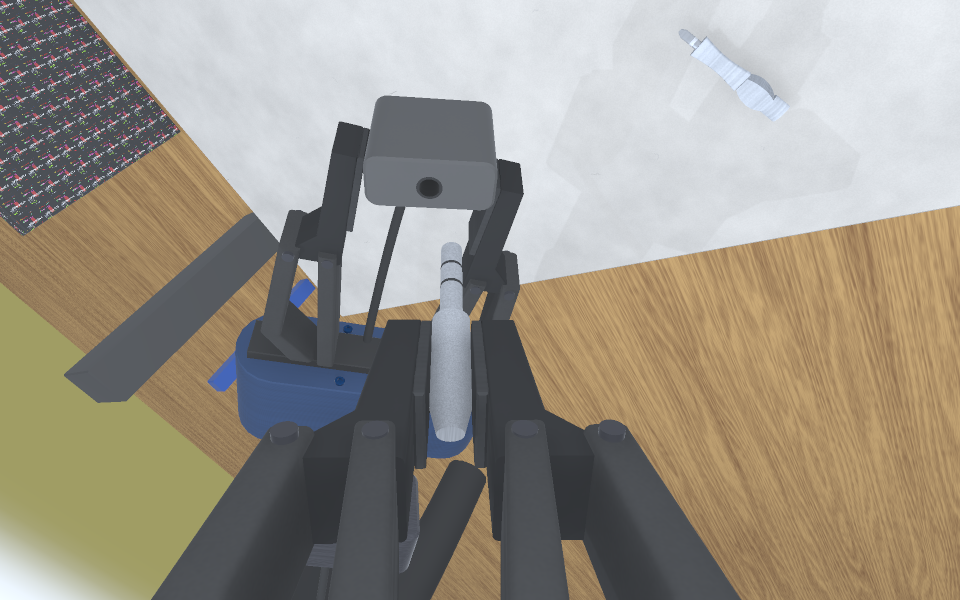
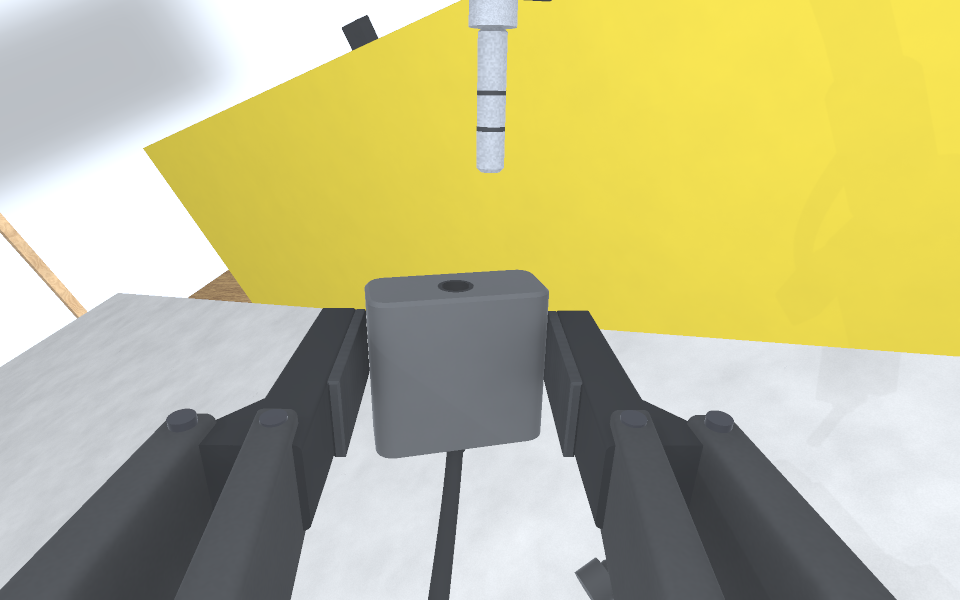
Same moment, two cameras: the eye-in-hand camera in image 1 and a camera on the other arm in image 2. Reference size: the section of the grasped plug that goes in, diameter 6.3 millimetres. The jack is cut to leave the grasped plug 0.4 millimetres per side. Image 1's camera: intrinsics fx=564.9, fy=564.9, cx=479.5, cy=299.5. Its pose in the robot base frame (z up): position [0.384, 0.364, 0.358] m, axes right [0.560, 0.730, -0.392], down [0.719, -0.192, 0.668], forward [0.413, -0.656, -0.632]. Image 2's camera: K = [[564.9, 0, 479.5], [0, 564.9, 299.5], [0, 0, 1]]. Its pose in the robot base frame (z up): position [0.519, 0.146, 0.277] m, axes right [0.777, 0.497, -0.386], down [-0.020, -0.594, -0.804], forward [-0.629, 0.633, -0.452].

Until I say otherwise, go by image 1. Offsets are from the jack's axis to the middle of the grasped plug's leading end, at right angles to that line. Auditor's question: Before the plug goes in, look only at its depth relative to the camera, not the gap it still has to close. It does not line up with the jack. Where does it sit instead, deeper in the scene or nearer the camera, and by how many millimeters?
Deeper in the scene, 2 mm
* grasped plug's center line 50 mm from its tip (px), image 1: [450, 381]
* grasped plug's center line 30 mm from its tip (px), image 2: [492, 27]
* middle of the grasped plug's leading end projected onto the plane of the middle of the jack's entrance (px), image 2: [487, 286]
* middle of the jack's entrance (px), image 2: [455, 286]
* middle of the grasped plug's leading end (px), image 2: [490, 171]
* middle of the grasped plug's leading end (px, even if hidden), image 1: [451, 247]
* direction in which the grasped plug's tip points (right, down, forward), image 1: [-0.03, -0.72, 0.69]
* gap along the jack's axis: 2.8 cm
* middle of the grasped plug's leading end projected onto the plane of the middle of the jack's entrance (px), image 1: [451, 193]
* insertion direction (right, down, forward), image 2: [-0.01, 0.93, 0.36]

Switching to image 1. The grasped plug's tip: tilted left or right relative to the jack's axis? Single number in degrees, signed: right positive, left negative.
0
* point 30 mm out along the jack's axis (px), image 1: [426, 246]
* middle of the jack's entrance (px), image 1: [429, 188]

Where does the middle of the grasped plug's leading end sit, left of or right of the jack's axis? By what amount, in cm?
right, 0.8 cm

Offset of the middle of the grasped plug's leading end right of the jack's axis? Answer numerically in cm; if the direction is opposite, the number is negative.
0.8

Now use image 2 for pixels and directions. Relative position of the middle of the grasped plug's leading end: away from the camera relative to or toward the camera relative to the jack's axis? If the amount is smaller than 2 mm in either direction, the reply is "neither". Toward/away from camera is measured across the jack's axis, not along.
neither
